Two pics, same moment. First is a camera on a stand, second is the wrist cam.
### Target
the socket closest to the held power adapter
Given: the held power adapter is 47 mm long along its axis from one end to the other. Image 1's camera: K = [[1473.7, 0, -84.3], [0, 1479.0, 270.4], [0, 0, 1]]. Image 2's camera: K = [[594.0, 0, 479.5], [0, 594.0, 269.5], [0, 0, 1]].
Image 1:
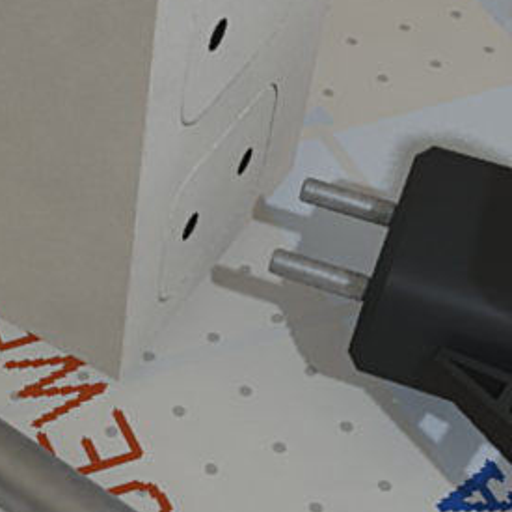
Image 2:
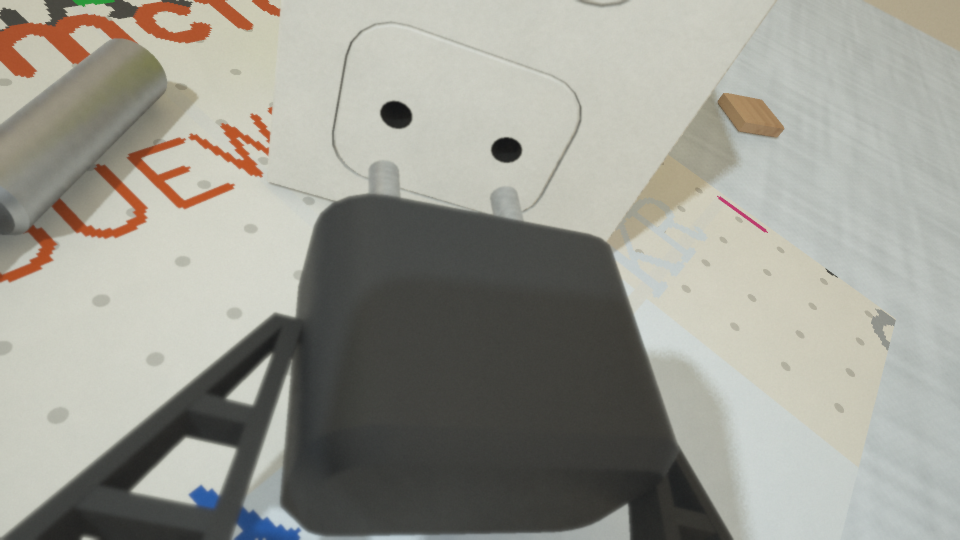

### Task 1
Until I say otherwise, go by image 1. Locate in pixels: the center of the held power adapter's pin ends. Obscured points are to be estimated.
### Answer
x=287, y=223

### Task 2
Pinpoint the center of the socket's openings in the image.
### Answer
x=218, y=193

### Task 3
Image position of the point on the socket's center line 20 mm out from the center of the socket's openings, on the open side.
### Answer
x=323, y=242

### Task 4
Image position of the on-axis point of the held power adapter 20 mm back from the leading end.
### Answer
x=405, y=259

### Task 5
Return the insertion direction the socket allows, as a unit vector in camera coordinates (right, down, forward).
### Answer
[-0.80, -0.43, 0.42]

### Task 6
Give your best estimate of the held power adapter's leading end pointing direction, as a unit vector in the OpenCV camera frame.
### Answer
[-0.90, -0.31, 0.30]

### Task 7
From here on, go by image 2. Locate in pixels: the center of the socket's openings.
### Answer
x=452, y=133

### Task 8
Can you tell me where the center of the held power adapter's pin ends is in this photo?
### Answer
x=445, y=182

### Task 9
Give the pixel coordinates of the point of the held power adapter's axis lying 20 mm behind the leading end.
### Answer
x=459, y=289

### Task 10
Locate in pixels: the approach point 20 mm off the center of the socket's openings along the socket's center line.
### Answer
x=438, y=214

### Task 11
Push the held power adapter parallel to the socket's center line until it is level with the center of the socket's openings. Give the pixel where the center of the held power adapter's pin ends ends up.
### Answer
x=454, y=132

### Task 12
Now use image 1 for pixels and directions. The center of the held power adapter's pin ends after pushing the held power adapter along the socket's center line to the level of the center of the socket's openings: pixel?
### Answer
x=219, y=191

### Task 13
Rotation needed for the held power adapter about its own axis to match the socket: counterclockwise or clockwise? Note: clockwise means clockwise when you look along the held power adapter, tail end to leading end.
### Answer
Counterclockwise

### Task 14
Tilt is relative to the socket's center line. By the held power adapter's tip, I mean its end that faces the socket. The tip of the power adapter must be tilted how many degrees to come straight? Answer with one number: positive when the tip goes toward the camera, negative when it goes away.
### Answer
-9°

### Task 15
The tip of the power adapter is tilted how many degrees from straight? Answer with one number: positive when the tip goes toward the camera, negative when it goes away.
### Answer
+9°

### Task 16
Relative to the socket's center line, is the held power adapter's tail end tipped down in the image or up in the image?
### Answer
Up

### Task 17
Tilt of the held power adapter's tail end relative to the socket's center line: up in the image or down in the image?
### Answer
Up

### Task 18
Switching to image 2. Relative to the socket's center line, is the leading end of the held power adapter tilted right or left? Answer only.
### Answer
Left

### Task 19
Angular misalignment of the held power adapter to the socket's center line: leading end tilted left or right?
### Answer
Left
